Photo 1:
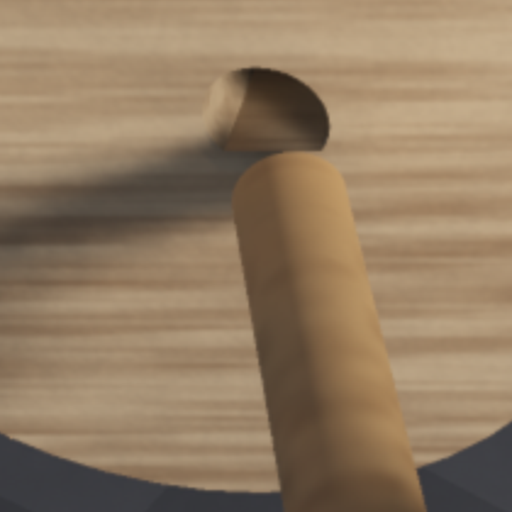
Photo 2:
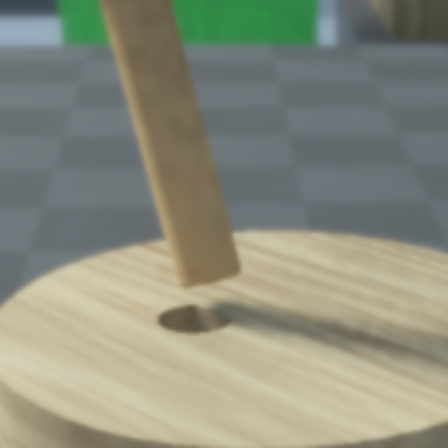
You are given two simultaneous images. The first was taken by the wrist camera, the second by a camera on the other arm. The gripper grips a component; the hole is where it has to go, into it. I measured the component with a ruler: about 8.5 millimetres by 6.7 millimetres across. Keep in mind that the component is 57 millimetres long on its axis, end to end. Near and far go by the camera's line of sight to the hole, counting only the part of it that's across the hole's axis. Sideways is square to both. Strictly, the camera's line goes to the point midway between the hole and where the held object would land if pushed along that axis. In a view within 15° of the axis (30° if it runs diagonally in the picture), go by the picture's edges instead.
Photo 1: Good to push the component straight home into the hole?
No. Tilt the component's rear end 16.8 deg left and 8.4 deg farther from the camera, pivoting on its leading end. Turn it 2.5 deg counterclockwise, as seen from its rear end. Move the component 3.4 mm left and 3.3 mm closer to the camera. Then guide it straight in.
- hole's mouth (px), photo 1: (266, 119)
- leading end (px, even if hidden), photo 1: (288, 194)
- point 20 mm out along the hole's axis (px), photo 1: (203, 295)
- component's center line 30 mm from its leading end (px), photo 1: (346, 468)
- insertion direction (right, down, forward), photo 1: [0.03, -0.61, 0.79]
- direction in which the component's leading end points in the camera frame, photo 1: [-0.29, -0.57, 0.77]
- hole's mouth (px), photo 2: (195, 318)
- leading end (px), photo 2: (212, 279)
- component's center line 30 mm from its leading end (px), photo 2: (147, 40)
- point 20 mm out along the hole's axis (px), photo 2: (186, 163)
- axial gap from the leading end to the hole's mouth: 3.6 mm
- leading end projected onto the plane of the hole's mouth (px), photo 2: (213, 306)
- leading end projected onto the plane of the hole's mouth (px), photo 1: (298, 165)
